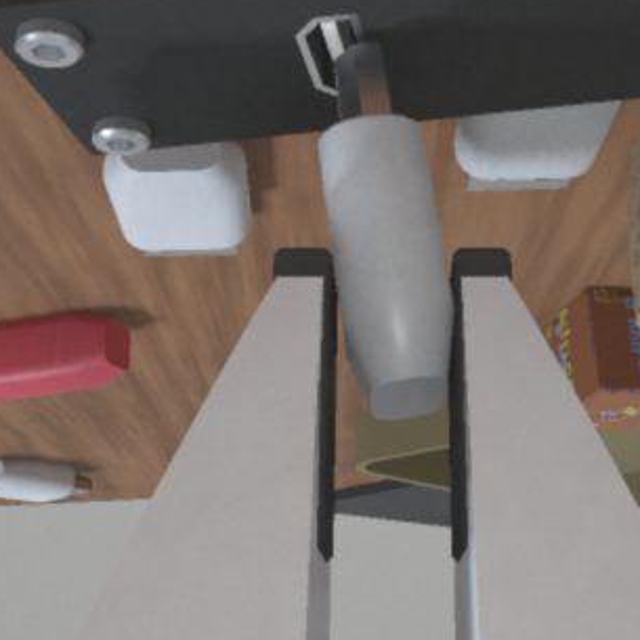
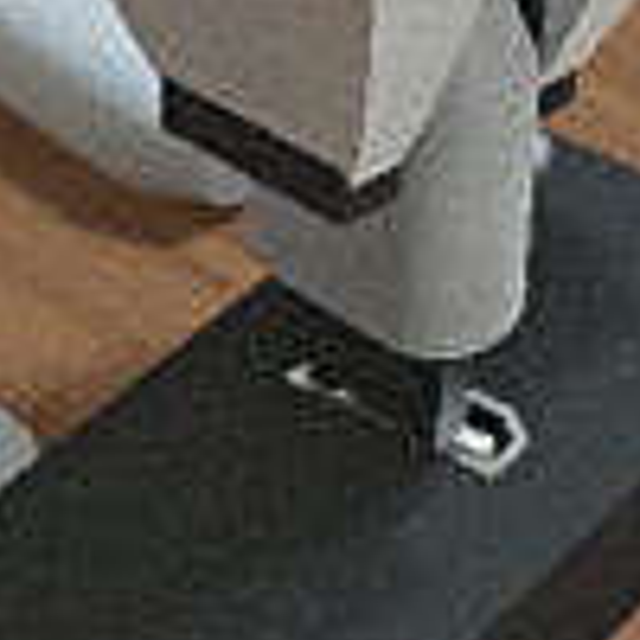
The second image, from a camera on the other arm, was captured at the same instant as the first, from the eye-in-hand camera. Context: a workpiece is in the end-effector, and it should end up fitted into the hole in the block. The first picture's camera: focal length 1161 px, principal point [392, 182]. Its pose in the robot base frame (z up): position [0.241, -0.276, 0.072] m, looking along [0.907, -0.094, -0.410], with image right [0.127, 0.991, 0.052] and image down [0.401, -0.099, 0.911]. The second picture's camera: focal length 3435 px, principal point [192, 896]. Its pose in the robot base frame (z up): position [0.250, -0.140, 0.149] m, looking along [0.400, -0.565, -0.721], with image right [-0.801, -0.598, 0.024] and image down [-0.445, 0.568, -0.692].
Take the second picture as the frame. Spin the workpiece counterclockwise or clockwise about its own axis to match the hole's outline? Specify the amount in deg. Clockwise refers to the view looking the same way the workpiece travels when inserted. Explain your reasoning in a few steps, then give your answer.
Across its tip, its midline runs from [298, 332] to [461, 435]
Matched to the hole, that would run from [289, 339] to [470, 428]
So it's rolled about 7° clockwise
=> 7° counterclockwise
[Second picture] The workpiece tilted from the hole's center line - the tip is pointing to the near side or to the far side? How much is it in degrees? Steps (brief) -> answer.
If it were straight, the workpiece would be seen about 52° from end-on
It's seen about 47° from end-on
Its rear end leans 52 - 47 = 5° to the near side, so its tip points to the far side
=> 5° to the far side
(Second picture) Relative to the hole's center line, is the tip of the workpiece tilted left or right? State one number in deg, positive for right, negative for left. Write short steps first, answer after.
Tip at [378, 383]
10 mm back along its center line: [382, 262]
If it were straight, that would be at [389, 253]
The difference has a component of 5.2 px left
At about 16.3 px/mm, that's 5.2 / 16.3 = 0.3 mm
Its rear end leans asin(0.3 / 10) = 2° that way, so its tip points right
=> 2
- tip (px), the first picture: [358, 80]
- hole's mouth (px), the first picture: [337, 59]
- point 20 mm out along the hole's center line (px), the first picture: [344, 245]
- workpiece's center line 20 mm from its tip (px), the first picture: [386, 262]
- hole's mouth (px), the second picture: [416, 402]
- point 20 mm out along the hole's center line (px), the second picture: [440, 136]
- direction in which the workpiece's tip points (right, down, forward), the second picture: [0.02, 0.62, 0.78]
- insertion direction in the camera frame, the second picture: [-0.02, 0.69, 0.72]
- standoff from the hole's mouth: 1.7 mm
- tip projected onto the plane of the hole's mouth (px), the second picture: [377, 404]
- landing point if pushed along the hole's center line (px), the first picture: [357, 66]
